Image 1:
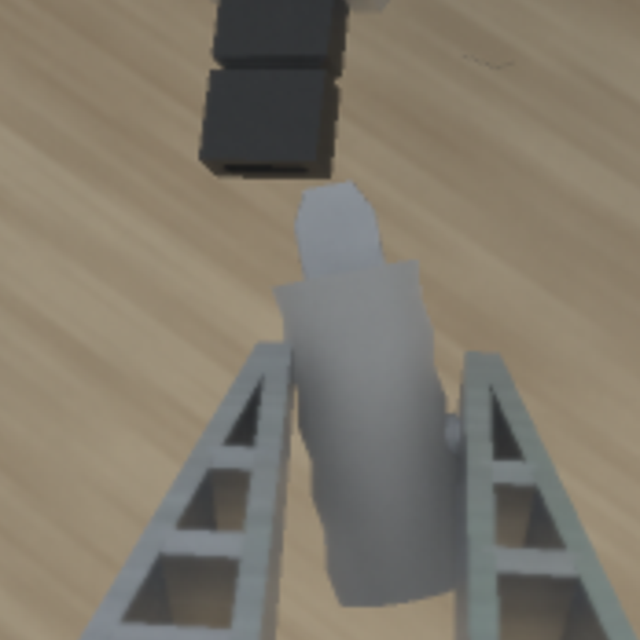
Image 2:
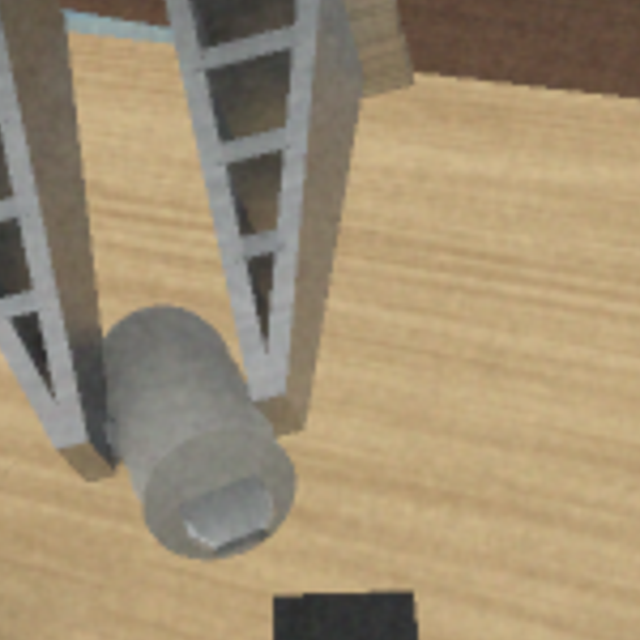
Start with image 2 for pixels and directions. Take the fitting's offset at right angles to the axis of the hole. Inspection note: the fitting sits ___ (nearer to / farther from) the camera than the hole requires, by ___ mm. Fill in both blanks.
Nearer to, 5.4 mm

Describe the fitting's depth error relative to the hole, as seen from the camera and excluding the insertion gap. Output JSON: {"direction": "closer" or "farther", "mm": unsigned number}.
{"direction": "closer", "mm": 5.4}

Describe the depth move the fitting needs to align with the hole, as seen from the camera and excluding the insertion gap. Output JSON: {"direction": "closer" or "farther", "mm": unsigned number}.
{"direction": "farther", "mm": 5.4}

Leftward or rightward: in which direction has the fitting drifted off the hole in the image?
Leftward

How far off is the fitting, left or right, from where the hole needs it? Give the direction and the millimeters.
7.3 mm left

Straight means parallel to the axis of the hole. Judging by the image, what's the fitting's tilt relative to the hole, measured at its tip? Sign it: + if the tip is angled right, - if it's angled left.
13.1°

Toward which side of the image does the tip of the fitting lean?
Right

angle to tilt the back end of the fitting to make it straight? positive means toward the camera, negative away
+16.3°
